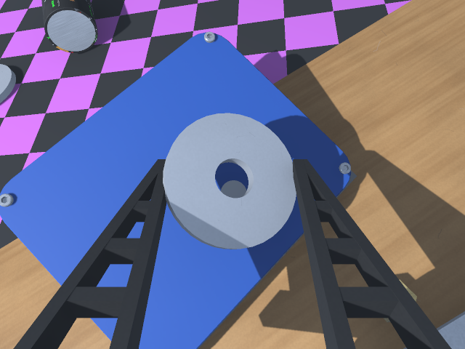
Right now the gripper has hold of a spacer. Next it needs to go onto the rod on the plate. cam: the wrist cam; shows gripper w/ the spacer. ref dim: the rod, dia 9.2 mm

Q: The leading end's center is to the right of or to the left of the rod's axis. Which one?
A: Left
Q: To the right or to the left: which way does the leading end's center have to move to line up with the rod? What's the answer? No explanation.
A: Right
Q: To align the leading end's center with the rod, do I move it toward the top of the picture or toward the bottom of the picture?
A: Down
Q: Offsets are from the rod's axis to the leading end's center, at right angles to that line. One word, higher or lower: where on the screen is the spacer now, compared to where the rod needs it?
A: higher
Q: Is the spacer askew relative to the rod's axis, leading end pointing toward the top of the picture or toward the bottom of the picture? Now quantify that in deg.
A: Down, 1 degree
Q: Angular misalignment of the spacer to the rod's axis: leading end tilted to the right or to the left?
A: Left
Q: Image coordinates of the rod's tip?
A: (233, 193)
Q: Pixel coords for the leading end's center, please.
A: (230, 181)
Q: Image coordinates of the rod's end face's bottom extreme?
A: (233, 206)
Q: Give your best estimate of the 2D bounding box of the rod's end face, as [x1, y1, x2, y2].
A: [220, 180, 246, 206]
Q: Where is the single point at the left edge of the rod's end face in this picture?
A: (220, 193)
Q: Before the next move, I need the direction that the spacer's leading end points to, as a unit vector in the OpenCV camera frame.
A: [-0.30, 0.23, 0.93]
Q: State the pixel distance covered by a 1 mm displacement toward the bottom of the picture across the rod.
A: 2.9
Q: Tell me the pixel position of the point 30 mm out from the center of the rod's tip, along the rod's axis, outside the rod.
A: (247, 173)
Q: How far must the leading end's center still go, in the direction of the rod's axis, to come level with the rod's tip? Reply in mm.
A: Unclear when looking along the axis: probably 4 to 16 mm. A side view would settle it.
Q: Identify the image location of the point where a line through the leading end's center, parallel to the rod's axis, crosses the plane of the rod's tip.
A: (228, 184)
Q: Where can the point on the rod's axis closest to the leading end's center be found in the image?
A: (235, 190)
